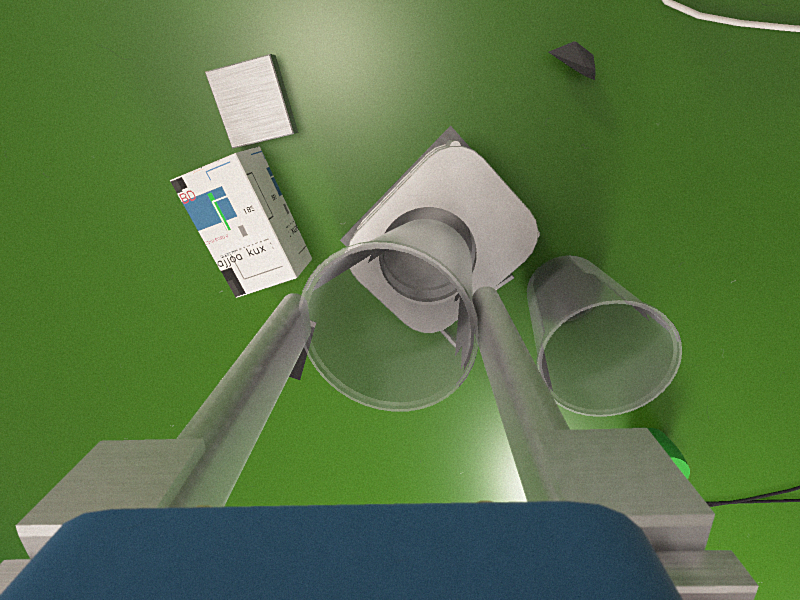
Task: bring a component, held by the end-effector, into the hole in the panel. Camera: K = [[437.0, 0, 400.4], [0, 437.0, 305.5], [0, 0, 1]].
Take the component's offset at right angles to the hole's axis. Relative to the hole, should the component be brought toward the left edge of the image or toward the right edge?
It should be brought toward the right edge.

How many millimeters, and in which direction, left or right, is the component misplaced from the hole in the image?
1.2 mm, left

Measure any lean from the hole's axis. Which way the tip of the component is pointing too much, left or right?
It points too much to the right.

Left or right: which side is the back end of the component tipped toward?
Left

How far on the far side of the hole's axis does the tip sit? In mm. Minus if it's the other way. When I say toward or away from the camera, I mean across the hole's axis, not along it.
2.1

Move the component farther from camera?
No
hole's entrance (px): (427, 256)
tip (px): (426, 264)
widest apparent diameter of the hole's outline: 98 px
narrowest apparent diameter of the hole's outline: 94 px
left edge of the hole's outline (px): (379, 262)
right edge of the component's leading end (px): (471, 261)
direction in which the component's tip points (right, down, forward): [0.22, -0.37, 0.90]
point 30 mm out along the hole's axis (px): (429, 274)
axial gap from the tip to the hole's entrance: 6.3 mm
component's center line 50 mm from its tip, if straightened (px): (430, 301)
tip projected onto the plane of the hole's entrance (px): (425, 260)
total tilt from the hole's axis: 12°
